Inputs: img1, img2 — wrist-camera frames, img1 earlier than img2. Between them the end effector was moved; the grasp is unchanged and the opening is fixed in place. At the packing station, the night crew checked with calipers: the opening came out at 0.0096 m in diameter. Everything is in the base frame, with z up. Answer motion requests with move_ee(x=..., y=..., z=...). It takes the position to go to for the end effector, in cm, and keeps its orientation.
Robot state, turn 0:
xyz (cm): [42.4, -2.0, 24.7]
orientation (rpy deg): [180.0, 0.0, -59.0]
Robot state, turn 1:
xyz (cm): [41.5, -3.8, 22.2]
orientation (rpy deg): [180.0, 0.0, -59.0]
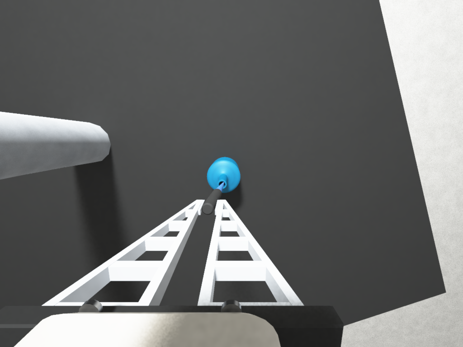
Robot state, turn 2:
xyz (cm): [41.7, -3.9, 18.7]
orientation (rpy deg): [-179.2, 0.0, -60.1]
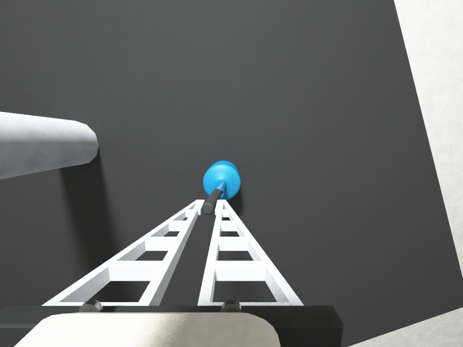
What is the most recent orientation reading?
[-179.2, 0.0, -60.1]

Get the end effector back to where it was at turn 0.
move_ee(x=42.4, y=-2.0, z=24.7)
